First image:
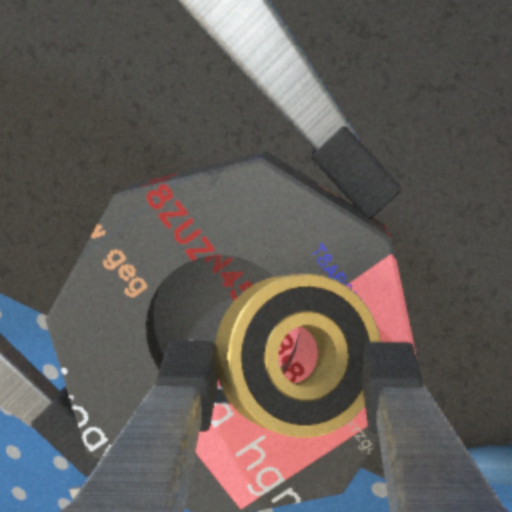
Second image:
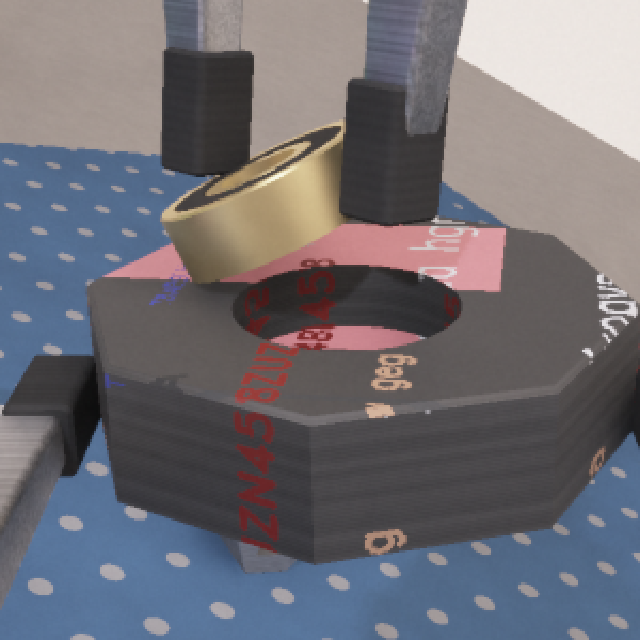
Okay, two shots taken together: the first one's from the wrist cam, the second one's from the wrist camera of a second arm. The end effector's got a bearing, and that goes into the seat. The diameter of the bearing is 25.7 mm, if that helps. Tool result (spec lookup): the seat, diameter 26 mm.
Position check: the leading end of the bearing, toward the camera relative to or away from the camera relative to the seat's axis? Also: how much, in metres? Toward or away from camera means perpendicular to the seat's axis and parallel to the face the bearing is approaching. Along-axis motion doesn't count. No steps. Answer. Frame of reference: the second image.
away, 0.0100 m
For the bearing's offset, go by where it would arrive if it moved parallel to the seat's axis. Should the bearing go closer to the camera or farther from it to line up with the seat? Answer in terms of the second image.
Closer
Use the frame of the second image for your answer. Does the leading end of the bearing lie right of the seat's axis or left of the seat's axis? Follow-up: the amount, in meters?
left, 0.0065 m
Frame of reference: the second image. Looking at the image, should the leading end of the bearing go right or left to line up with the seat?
right
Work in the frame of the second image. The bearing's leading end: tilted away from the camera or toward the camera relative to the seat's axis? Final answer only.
toward
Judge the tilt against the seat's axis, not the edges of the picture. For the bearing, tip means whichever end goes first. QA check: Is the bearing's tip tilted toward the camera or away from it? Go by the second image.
The tip is tilted 7° toward the camera.
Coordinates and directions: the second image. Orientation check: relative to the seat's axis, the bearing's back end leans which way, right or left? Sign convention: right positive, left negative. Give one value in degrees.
-24
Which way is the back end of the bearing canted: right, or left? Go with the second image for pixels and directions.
It's canted left.
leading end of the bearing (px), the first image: (289, 354)
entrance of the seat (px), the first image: (221, 331)
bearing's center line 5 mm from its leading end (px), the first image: (300, 355)
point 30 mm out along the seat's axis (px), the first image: (201, 384)
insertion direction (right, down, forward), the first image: [0.05, -0.29, 0.96]
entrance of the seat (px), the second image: (346, 304)
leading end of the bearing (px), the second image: (288, 230)
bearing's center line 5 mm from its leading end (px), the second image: (269, 192)
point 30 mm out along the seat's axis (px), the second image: (342, 35)
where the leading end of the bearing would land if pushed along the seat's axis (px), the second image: (290, 274)
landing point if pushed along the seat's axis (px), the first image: (290, 345)
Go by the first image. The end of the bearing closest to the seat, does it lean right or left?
It leans left.
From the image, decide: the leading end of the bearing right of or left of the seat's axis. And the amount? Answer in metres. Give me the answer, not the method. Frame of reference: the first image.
right, 0.0119 m
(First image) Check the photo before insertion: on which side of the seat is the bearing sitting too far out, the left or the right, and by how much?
The right, 11.9 mm
